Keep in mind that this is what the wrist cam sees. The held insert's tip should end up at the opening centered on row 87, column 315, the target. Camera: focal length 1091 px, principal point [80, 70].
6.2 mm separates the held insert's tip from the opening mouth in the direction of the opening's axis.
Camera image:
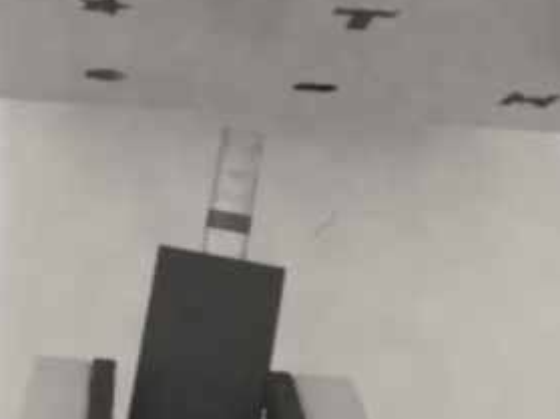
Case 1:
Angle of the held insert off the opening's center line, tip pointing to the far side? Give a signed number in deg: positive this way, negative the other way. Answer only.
-2

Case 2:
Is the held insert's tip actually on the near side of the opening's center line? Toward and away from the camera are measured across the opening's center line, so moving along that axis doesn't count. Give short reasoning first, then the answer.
Tip at [243, 132], opening at [315, 87]
Gap along the axis ≈ 6.2 mm
Pushed straight in, it lands at [245, 73]
Its miss has a component of 12.9 px to the near side
Scale that way ≈ 2.73 px/mm
Offset = 12.9 / 2.73 = 4.7 mm
Final answer: yes

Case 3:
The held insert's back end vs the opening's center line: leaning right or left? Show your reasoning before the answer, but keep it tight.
Tip at [243, 132]
20 mm back along its center line: [209, 336]
If it were straight, that would be at [238, 339]
The difference has a component of 29.2 px left
At about 10.67 px/mm, that's 29.2 / 10.67 = 2.7 mm
Its back end leans asin(2.7 / 20) = 8° that way, so its tip points right
Final answer: left

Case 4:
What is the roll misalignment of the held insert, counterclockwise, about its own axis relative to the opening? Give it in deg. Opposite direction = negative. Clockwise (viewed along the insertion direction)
8
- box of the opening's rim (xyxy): [292, 83, 337, 91]
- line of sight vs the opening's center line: 74 degrees
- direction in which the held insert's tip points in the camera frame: [0.20, -0.96, 0.21]
